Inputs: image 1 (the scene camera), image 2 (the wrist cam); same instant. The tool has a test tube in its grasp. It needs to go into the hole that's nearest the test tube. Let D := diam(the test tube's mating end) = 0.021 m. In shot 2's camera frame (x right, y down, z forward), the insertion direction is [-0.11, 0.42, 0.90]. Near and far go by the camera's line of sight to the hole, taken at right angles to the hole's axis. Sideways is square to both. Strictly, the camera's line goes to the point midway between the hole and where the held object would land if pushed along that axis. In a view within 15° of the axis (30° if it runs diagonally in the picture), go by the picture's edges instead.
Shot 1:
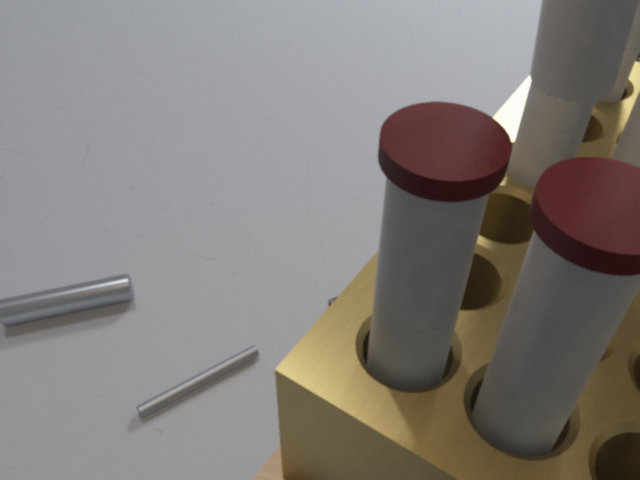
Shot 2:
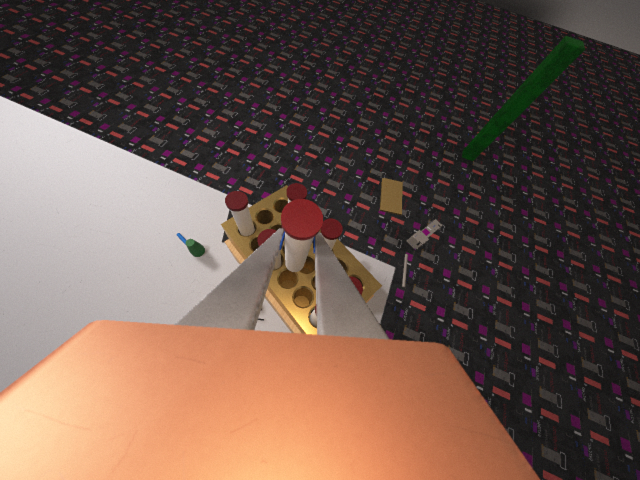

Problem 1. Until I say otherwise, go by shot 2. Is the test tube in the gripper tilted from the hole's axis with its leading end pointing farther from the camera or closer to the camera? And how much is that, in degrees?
6° farther

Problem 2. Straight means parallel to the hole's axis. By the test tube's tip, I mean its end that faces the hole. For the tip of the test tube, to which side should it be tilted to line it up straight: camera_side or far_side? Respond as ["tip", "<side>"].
["tip", "camera_side"]

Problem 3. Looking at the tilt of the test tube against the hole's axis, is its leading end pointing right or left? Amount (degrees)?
1° left

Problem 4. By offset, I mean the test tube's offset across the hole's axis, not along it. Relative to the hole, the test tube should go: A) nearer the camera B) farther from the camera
A

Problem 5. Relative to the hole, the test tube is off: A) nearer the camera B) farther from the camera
B

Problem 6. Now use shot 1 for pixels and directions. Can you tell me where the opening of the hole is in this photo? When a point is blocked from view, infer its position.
(504, 213)

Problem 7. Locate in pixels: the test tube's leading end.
(571, 80)

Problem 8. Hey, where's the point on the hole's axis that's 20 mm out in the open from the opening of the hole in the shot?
(518, 164)

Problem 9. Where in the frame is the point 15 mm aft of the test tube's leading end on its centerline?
(583, 26)

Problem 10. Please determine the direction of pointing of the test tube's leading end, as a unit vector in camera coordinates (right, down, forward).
[0.09, 0.66, 0.74]

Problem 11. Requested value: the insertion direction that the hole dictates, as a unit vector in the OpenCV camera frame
[-0.01, 0.70, 0.71]

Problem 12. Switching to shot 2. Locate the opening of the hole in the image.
(287, 278)

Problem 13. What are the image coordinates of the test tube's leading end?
(294, 262)

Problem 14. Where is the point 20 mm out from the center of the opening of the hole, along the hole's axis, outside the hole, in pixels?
(287, 273)

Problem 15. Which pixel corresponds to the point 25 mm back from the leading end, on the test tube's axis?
(295, 257)

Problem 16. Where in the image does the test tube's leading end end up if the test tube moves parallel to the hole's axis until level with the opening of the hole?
(293, 276)

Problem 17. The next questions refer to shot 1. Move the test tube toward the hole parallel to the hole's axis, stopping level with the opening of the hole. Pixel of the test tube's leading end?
(524, 227)

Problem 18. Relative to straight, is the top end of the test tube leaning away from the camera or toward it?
It leans 5 degrees toward the camera.

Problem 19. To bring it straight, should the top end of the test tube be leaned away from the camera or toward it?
Lean it 5 degrees away from the camera.

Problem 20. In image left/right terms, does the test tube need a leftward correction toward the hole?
Yes

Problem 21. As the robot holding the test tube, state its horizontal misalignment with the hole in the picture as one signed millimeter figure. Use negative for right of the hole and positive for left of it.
-7.2 mm
